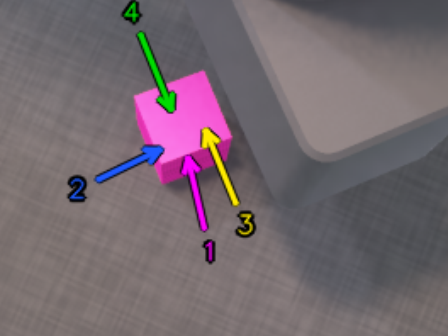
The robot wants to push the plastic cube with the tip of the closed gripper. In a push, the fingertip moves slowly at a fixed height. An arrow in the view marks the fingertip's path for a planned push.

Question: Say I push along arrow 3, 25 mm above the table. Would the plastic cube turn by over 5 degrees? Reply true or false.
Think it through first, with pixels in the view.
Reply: The push goes from (235, 203) to (205, 130).
In the view, it goes mostly up.
The center of mass is at (182, 129). Projected to the push's height, it's at (182, 122).
The push's line passes right of the center of mass.
Pushing up, right of the center of mass, turns it counterclockwise.
Answer: true
